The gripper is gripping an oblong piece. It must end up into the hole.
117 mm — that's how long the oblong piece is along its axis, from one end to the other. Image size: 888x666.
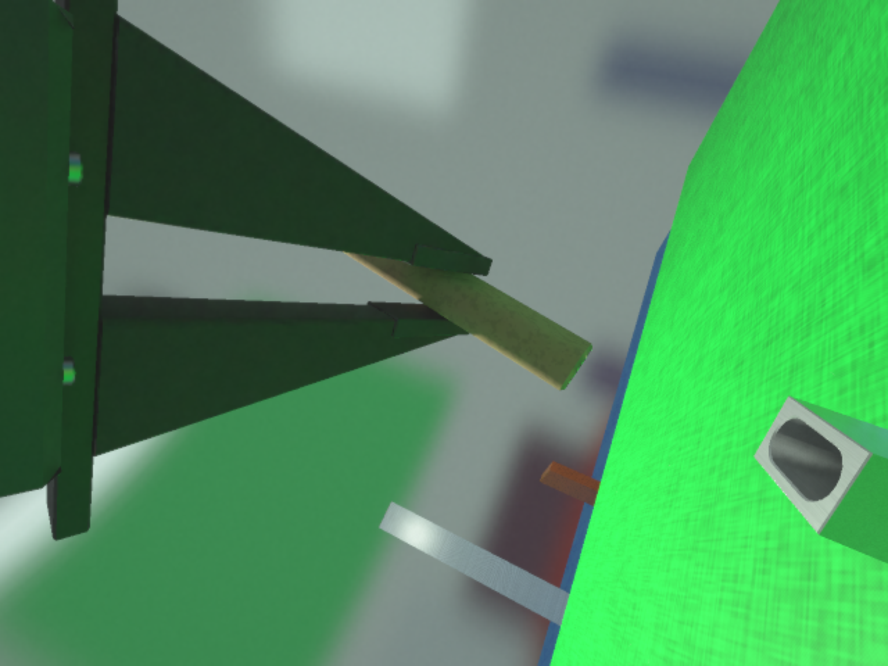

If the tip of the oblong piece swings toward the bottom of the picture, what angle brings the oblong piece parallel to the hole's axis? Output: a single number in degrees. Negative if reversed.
-11
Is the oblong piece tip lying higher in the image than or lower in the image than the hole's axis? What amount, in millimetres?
2 mm higher
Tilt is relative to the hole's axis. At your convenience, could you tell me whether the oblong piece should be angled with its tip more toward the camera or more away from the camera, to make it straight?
Away
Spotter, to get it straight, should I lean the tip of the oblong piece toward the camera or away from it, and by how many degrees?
Away from the camera, 5°
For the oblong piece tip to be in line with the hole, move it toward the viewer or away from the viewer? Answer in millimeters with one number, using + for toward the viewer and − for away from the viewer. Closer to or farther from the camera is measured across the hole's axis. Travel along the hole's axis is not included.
-1
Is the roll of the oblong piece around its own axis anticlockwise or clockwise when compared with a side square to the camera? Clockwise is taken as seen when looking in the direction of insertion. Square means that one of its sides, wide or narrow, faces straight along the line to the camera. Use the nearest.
Clockwise
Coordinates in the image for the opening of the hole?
[800, 455]
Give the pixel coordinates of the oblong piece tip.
[579, 367]
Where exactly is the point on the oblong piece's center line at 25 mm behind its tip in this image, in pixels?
[517, 329]
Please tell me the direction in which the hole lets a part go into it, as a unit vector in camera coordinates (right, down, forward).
[0.90, 0.35, -0.25]
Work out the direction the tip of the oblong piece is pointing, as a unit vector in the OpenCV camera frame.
[0.79, 0.52, -0.32]
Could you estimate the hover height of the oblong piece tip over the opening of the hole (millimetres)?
68
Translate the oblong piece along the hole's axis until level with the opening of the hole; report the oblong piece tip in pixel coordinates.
[803, 450]
